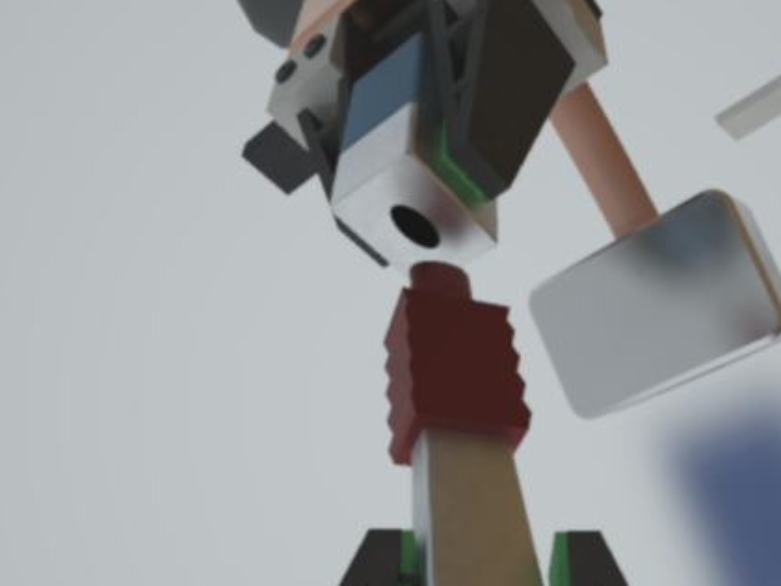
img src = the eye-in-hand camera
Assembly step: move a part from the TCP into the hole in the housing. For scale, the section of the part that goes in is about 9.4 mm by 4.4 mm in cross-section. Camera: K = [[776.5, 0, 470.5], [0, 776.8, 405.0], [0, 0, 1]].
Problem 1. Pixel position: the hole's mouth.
[415, 227]
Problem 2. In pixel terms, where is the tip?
[439, 272]
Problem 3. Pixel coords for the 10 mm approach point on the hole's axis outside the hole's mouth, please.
[411, 273]
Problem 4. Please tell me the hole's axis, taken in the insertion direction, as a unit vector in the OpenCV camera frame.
[0.02, -0.79, 0.61]
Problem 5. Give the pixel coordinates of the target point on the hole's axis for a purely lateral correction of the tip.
[413, 249]
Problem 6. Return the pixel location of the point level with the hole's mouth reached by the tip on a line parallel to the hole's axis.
[440, 250]
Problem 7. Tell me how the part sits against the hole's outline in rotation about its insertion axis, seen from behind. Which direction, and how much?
Counterclockwise, 33 degrees
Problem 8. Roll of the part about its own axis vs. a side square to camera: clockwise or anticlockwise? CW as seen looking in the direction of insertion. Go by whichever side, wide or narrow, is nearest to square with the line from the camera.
clockwise
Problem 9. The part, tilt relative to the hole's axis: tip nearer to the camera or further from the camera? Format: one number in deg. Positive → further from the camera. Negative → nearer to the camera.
3
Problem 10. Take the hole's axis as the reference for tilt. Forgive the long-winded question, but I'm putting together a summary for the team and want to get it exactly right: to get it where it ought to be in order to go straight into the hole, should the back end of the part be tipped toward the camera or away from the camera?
Away
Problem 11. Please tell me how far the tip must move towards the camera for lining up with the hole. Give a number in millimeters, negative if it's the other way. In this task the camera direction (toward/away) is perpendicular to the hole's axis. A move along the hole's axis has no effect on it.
4.1
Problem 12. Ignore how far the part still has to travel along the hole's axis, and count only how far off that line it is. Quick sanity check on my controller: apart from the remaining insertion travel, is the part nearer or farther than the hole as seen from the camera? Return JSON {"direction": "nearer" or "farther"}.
{"direction": "farther"}
